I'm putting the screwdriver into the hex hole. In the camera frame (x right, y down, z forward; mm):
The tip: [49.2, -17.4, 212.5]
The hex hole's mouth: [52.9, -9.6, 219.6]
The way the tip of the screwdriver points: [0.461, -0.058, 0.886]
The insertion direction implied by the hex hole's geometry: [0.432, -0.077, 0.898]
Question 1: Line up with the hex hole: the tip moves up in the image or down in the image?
Down

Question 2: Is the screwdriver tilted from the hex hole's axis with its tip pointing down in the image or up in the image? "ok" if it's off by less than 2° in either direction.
ok

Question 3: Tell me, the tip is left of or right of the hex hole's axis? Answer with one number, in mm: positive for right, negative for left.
-0.7

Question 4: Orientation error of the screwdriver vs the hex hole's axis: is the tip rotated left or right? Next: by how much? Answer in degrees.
Right, 2°
